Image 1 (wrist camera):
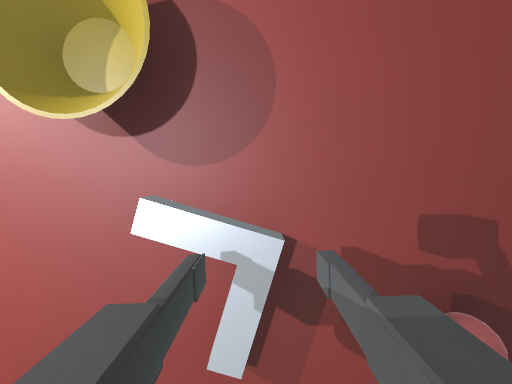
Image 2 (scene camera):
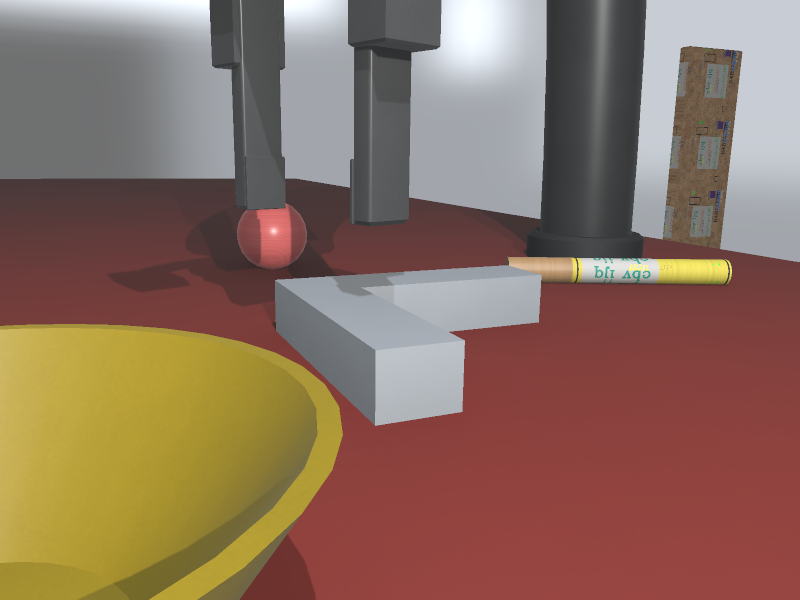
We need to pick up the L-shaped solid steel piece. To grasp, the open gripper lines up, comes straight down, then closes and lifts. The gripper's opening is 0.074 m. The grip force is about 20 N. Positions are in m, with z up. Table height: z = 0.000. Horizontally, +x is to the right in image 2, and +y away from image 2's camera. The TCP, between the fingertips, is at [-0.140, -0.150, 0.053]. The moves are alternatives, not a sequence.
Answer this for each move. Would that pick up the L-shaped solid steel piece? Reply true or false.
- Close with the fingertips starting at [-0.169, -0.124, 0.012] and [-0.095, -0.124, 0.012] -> false
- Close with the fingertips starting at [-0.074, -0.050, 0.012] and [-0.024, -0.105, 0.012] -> false
